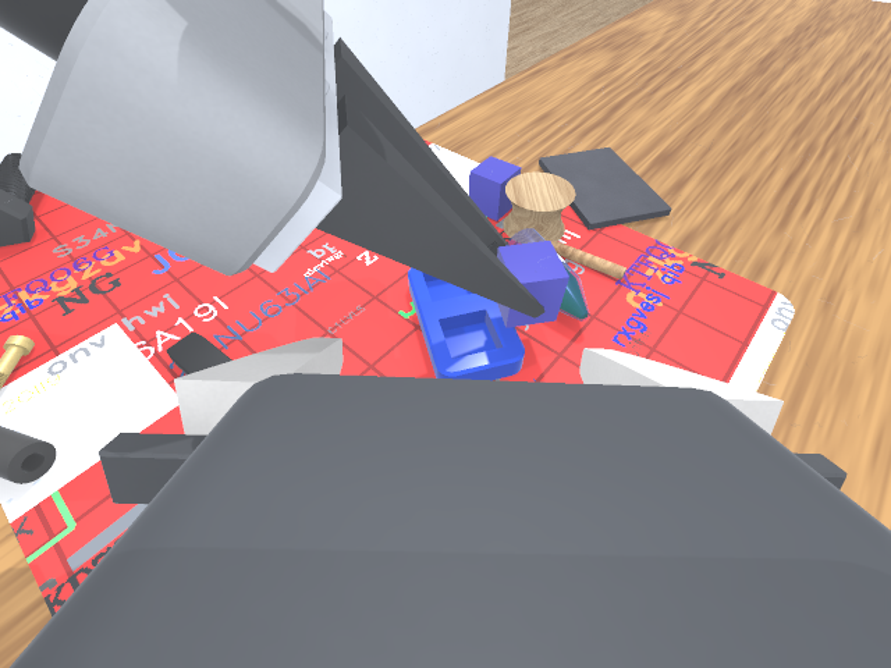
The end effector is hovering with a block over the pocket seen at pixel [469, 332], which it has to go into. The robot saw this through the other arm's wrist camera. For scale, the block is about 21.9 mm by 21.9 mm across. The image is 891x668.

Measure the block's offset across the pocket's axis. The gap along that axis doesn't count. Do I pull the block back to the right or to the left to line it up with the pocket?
left
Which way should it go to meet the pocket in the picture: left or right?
Left
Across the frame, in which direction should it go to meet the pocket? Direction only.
left
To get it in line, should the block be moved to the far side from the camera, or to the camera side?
To the camera side, 10 mm.
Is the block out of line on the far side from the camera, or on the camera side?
On the far side from the camera, 10 mm.
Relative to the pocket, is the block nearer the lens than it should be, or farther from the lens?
Farther
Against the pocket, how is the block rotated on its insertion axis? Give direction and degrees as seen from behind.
Clockwise 5°
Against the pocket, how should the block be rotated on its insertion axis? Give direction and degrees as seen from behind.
Anticlockwise 5°
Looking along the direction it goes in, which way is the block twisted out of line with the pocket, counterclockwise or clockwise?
It's twisted 5° clockwise out of line.
